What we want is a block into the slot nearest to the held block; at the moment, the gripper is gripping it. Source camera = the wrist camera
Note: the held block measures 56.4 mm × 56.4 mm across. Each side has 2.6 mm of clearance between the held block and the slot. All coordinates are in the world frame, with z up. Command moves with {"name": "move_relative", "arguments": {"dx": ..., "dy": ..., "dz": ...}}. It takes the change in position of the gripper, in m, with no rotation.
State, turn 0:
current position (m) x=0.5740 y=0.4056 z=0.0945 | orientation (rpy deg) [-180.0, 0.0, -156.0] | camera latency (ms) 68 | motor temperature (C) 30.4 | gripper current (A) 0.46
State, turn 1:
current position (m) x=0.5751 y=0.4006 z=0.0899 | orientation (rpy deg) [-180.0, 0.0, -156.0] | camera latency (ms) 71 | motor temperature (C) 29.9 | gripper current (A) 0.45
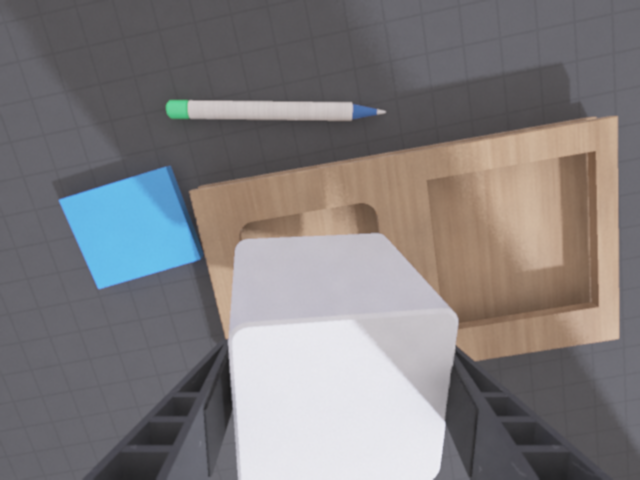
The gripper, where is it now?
x=0.5751 y=0.4006 z=0.0899
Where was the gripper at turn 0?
x=0.5740 y=0.4056 z=0.0945
